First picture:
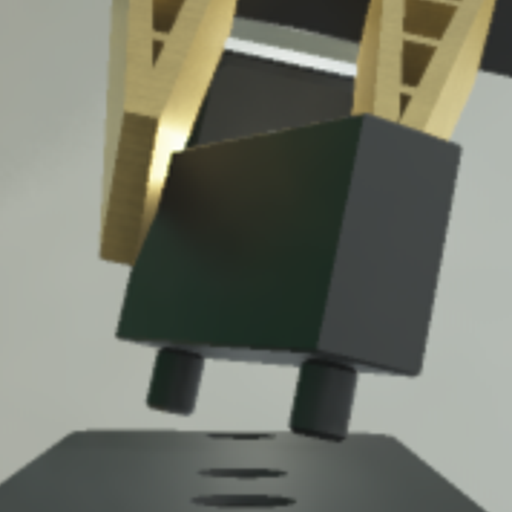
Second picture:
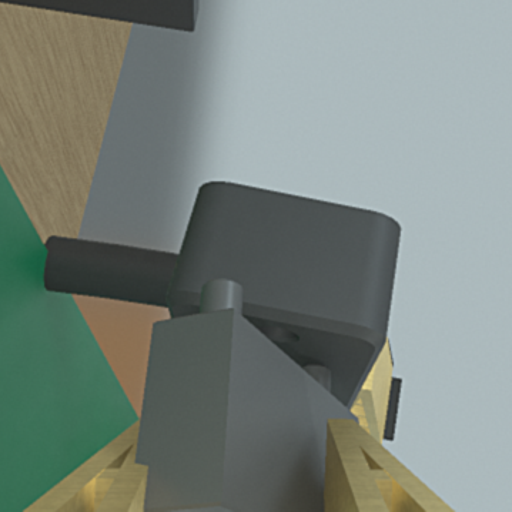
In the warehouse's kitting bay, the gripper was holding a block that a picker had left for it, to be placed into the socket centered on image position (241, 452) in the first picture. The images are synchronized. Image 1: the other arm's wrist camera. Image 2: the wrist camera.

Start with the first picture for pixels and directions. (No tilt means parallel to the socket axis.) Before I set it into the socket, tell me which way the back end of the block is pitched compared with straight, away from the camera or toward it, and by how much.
Away from the camera by 5°

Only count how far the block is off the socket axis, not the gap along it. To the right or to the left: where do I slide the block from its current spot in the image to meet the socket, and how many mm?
To the right, 0.7 mm

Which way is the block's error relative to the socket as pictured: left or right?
Left

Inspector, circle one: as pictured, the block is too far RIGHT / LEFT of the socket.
Left

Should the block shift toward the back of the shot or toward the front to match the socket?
Toward the front

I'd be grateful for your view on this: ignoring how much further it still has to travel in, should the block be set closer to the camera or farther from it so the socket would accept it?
closer

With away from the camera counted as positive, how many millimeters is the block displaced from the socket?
21.8 mm

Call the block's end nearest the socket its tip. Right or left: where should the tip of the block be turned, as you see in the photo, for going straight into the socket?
right

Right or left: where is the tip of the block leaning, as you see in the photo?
left
